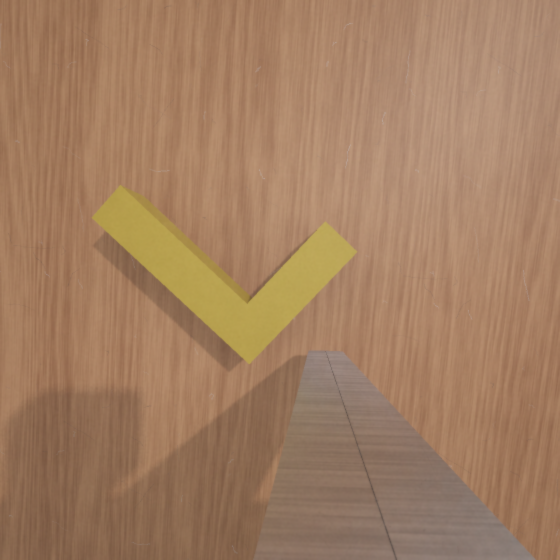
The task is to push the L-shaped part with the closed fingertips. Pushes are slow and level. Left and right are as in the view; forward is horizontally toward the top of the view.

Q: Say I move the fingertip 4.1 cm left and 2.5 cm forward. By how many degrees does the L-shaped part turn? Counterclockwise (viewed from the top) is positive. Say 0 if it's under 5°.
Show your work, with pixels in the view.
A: The push goes from (324, 354) to (227, 294).
In the view, it goes mostly left.
The center of mass is at (230, 275).
The push's line passes below the center of mass.
Pushing left, below the center of mass, turns it clockwise.
Answer: -18

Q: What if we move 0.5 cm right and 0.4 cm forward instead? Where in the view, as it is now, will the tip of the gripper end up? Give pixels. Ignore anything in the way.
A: (337, 343)
